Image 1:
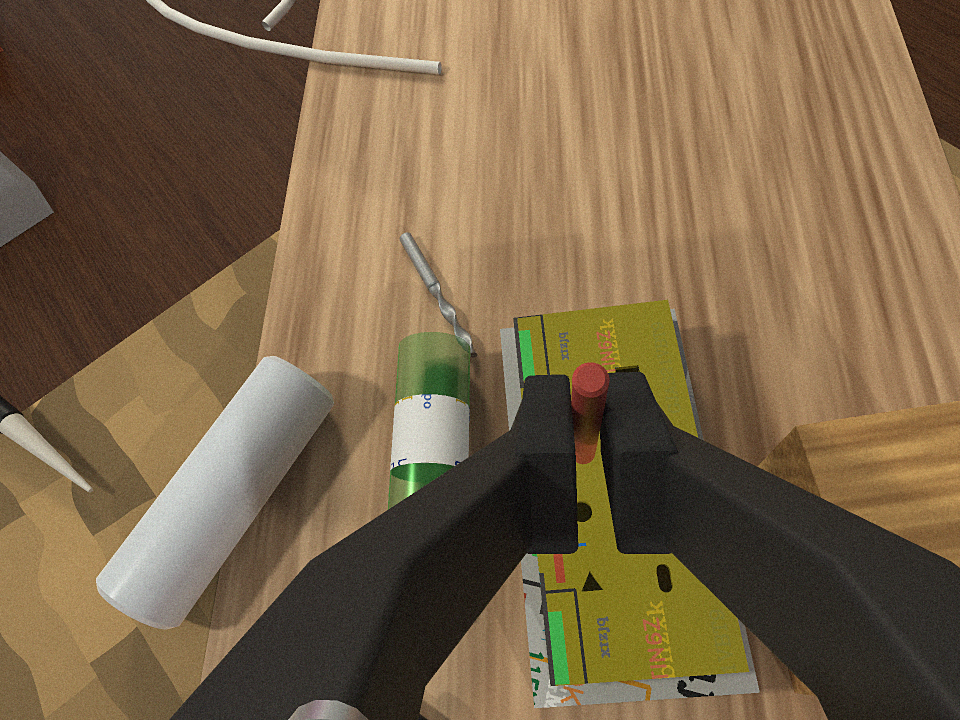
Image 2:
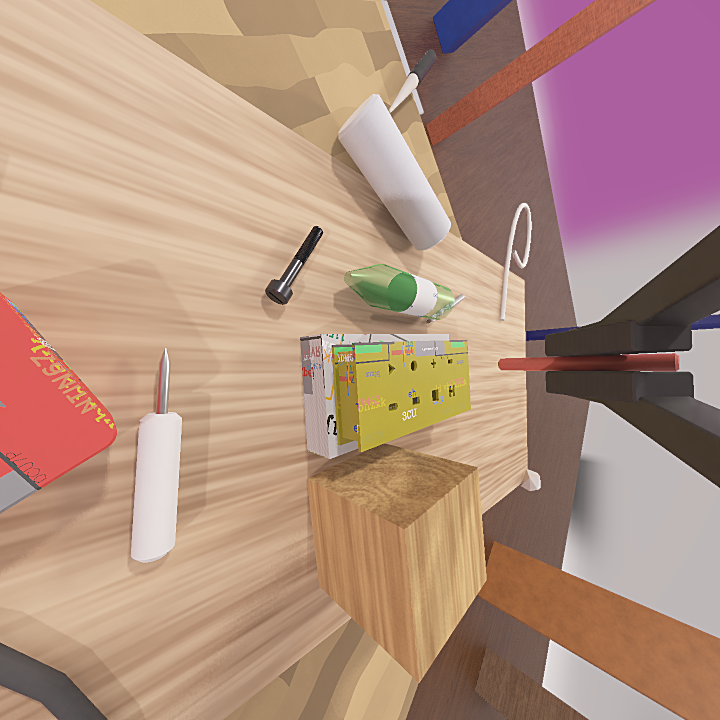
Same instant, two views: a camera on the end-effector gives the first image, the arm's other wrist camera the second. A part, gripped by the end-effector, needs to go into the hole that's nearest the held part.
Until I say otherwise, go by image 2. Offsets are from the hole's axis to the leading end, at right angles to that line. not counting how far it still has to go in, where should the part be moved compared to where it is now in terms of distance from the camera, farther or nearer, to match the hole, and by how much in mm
nearer, 4 mm

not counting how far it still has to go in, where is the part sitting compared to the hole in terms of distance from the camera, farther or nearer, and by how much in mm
farther, 4 mm

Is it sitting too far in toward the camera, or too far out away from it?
Too far out away from it

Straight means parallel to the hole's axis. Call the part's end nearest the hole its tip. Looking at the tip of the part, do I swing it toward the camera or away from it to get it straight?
Toward
